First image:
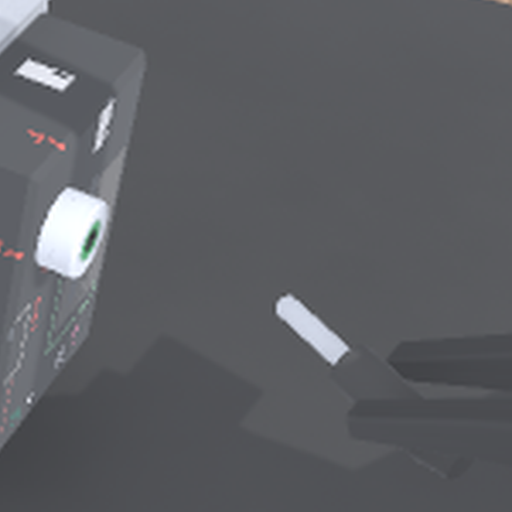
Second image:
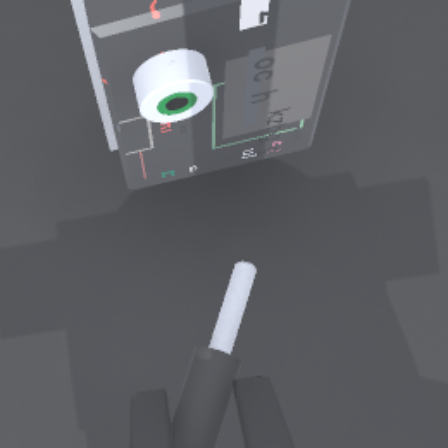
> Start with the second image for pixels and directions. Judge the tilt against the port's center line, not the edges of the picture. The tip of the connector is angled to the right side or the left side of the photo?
It is angled to the right side.
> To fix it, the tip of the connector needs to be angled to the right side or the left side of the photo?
It needs to be angled to the left side.
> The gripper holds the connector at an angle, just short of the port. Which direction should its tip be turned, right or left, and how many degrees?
Left, 29 degrees
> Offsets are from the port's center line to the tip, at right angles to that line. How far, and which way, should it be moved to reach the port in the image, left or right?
5.3 mm left
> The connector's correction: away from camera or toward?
Toward the camera.
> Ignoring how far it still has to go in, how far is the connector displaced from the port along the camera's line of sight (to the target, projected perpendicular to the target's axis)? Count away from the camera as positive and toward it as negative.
+1.7 mm
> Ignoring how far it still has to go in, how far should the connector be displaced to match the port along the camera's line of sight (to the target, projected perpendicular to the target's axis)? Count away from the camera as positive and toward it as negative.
-1.7 mm
